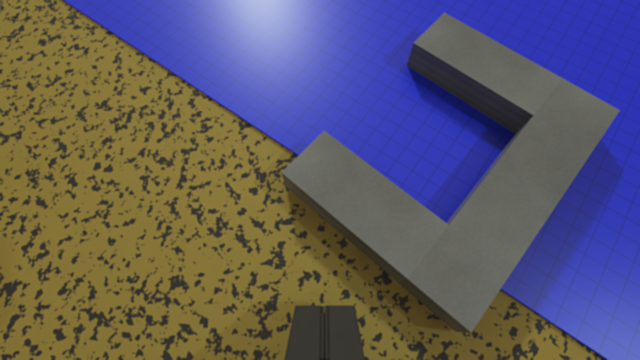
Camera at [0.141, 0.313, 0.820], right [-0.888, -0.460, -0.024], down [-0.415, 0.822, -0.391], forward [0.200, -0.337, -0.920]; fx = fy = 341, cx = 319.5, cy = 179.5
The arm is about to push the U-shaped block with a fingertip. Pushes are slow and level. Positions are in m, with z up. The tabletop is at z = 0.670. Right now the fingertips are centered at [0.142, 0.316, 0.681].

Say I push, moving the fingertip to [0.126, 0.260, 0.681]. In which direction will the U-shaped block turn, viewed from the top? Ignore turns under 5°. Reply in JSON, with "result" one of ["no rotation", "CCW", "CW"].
{"result": "no rotation"}
